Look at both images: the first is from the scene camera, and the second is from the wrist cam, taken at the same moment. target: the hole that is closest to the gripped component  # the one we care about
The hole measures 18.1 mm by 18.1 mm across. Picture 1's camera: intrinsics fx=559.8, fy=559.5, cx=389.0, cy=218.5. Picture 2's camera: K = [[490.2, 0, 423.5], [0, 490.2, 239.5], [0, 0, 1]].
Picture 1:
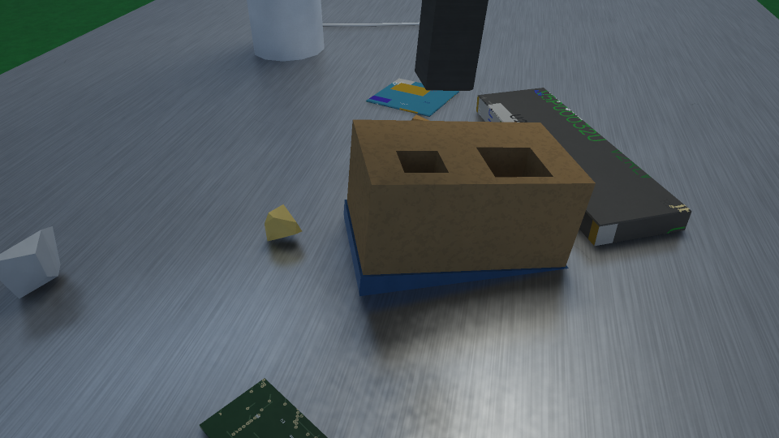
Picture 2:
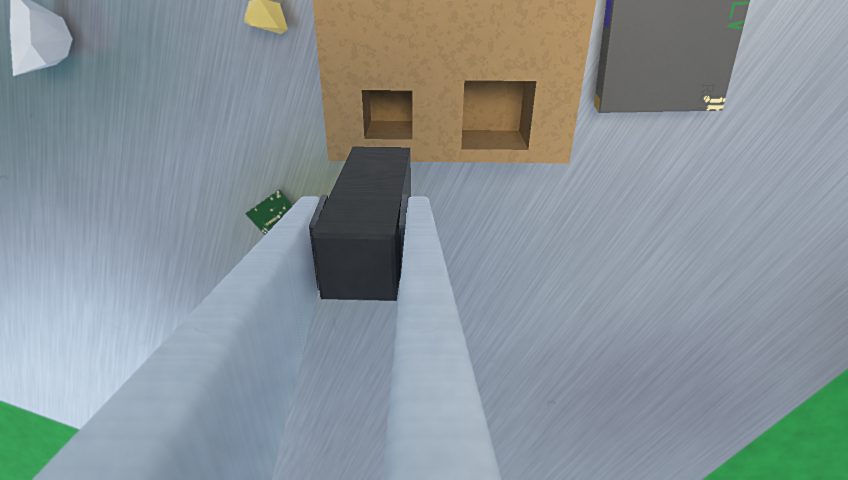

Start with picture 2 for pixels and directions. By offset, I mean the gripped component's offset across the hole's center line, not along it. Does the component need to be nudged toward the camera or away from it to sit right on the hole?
Toward it
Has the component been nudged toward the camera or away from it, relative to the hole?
Away from it
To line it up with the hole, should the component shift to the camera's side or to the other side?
the camera's side
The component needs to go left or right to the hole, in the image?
Left
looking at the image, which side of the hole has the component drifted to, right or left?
right
